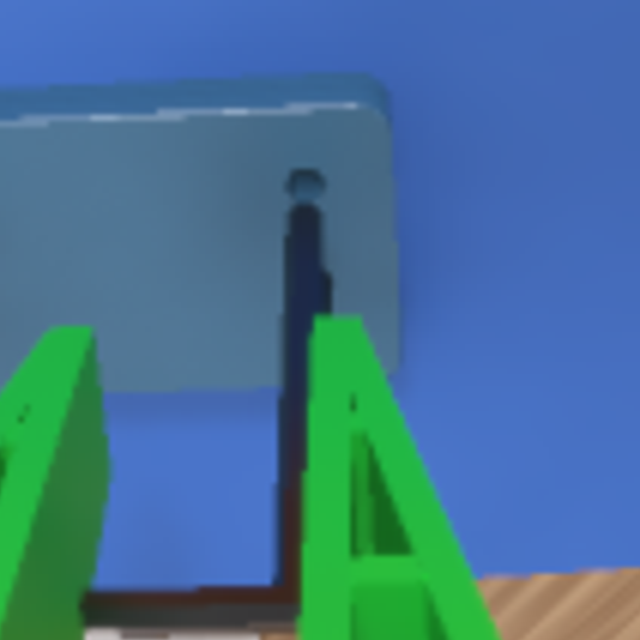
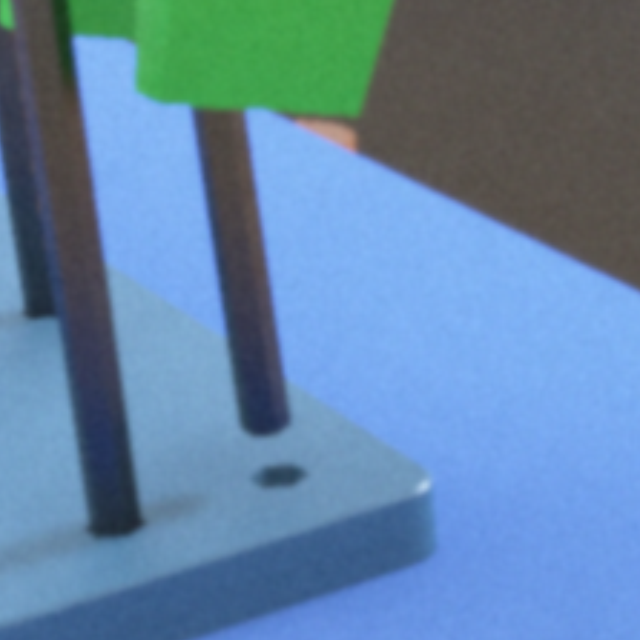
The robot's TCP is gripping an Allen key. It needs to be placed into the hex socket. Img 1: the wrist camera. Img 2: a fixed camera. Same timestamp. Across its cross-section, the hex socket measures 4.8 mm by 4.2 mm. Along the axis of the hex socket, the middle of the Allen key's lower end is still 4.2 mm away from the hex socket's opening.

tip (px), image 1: (305, 214)
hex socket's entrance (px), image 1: (305, 185)
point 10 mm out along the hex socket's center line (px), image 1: (305, 245)
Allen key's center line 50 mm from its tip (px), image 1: (296, 590)
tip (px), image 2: (266, 429)
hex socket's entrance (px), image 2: (279, 476)
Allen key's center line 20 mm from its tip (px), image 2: (229, 184)
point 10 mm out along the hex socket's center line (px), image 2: (265, 358)
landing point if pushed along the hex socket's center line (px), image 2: (272, 477)
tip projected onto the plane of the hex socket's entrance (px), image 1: (305, 189)
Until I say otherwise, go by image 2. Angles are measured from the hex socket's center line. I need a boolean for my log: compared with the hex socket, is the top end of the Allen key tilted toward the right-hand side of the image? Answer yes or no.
no
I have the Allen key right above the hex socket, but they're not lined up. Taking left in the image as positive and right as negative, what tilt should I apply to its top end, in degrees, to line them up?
-2°
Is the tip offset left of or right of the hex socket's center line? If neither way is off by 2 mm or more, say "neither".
neither
